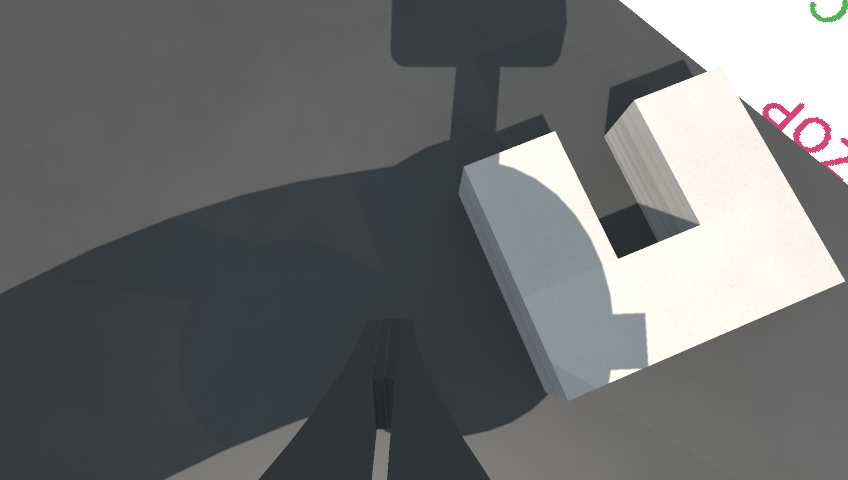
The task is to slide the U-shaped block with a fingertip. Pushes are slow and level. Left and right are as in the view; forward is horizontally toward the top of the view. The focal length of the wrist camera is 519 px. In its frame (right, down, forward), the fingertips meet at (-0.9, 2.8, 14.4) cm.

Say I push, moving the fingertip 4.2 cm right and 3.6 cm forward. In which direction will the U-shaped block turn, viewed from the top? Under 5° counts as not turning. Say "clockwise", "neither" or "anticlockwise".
clockwise
